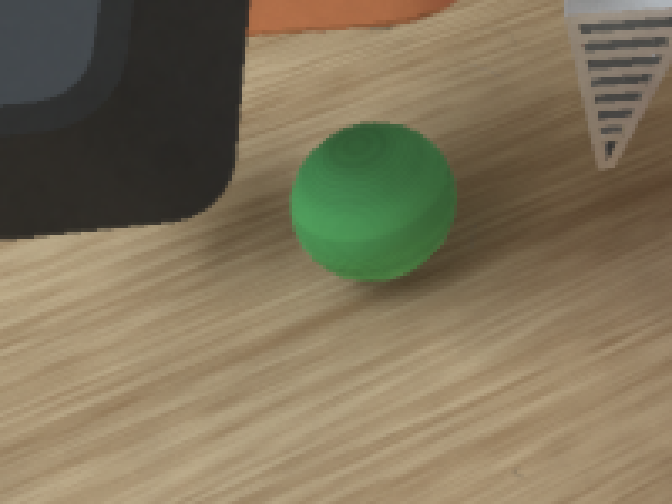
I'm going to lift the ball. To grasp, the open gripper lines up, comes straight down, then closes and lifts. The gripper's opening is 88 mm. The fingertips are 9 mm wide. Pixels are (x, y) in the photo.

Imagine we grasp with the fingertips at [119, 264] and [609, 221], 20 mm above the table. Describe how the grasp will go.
A finger catches its edge, and pushes it aside.
